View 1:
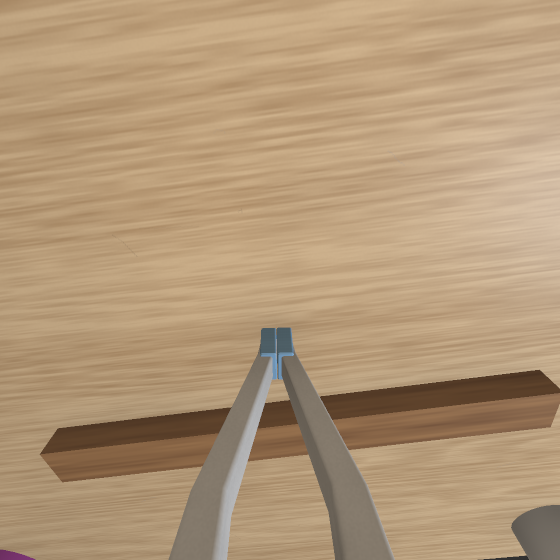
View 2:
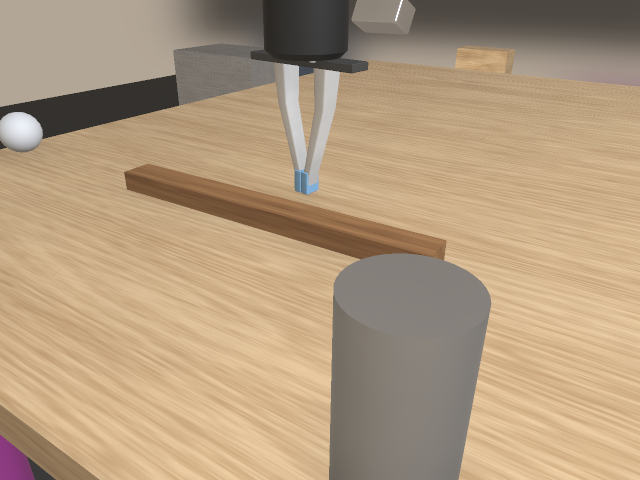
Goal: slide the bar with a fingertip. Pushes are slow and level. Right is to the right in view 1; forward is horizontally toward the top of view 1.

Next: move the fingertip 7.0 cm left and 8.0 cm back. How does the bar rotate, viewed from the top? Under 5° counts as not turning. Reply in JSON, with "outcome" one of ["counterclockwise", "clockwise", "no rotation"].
{"outcome": "counterclockwise"}
